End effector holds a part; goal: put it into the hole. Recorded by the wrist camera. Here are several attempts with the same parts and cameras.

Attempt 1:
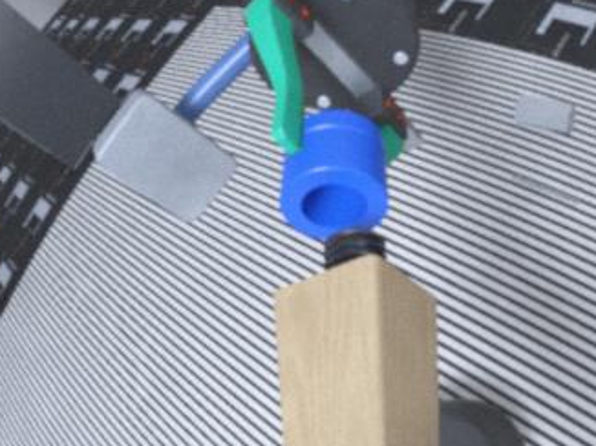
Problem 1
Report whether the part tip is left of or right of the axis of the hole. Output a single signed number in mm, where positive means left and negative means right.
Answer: -5.2
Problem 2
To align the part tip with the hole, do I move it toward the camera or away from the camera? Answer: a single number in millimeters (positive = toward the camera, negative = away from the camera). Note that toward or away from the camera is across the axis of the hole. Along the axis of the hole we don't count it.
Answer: 0.0
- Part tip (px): [354, 243]
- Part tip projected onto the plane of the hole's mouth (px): [354, 207]
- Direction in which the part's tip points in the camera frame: [-0.04, -0.94, 0.34]

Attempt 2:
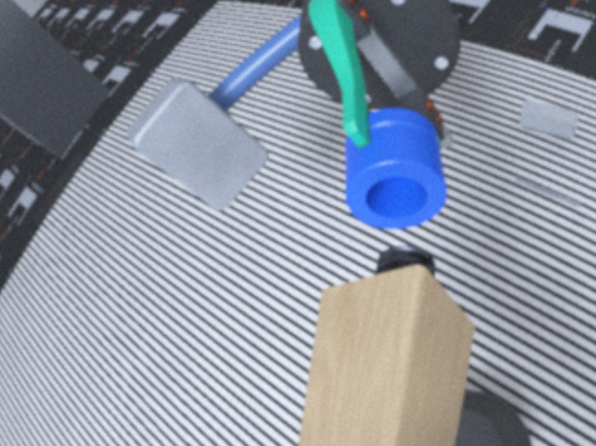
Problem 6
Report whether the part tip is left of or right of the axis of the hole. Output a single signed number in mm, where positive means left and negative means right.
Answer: -1.4
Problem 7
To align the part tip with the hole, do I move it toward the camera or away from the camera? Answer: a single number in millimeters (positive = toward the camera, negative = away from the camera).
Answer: 1.8
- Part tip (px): [407, 262]
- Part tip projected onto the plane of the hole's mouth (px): [402, 202]
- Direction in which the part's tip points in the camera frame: [0.18, -0.87, 0.45]

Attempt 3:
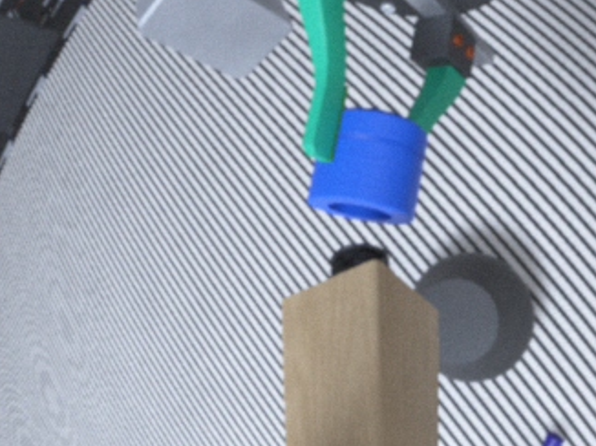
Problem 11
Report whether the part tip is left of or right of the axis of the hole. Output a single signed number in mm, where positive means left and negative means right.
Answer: -2.3
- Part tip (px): [360, 259]
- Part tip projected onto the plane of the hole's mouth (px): [368, 213]
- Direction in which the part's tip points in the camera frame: [-0.01, -0.89, 0.46]

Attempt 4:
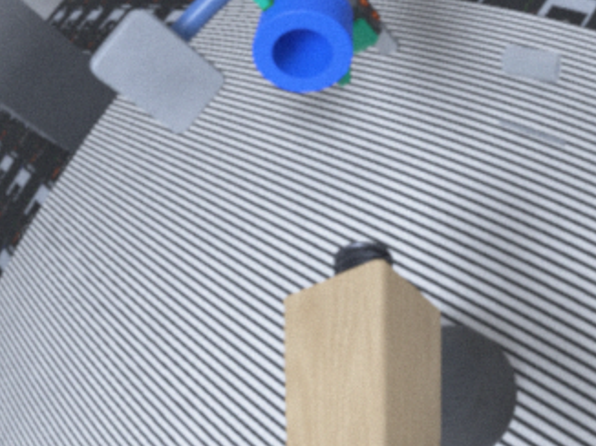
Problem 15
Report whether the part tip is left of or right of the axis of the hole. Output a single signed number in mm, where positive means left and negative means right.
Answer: -18.5
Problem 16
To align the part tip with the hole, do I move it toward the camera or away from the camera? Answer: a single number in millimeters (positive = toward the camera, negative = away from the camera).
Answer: 28.2
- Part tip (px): [363, 258]
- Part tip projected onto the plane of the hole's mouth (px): [360, 128]
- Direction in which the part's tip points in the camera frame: [0.00, -0.89, 0.45]

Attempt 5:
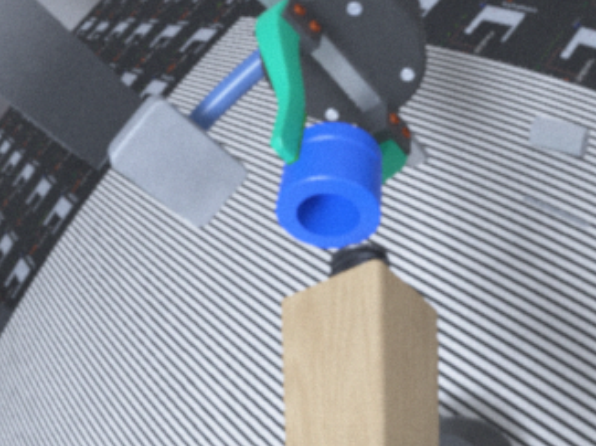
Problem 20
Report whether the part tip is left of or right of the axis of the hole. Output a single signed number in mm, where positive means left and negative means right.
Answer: -9.4
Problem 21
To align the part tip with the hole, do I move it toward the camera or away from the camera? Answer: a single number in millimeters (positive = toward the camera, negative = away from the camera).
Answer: 3.0
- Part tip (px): [360, 259]
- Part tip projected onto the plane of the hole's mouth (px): [361, 225]
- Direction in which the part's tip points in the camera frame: [-0.01, -0.89, 0.46]

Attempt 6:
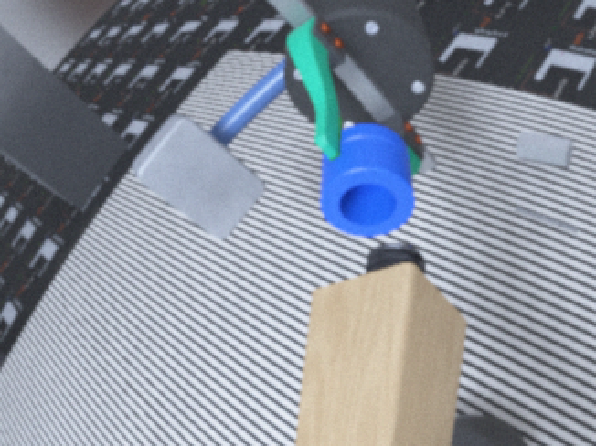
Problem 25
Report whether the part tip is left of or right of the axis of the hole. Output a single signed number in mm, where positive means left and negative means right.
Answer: -7.1
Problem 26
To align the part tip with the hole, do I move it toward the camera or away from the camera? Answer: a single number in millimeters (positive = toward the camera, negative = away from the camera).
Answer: -5.8
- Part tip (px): [396, 260]
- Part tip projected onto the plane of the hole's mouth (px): [390, 189]
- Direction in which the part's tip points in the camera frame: [0.14, -0.89, 0.44]
